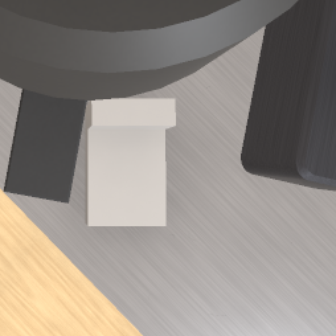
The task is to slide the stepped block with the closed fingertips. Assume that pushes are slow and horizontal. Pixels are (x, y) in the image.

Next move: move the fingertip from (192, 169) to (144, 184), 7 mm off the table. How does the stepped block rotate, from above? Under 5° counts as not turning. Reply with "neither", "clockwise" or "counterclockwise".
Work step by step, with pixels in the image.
In the image, it goes mostly left.
The center of mass is at (125, 154).
The push's line passes below the center of mass.
Pushing left, below the center of mass, turns it clockwise.
Answer: clockwise
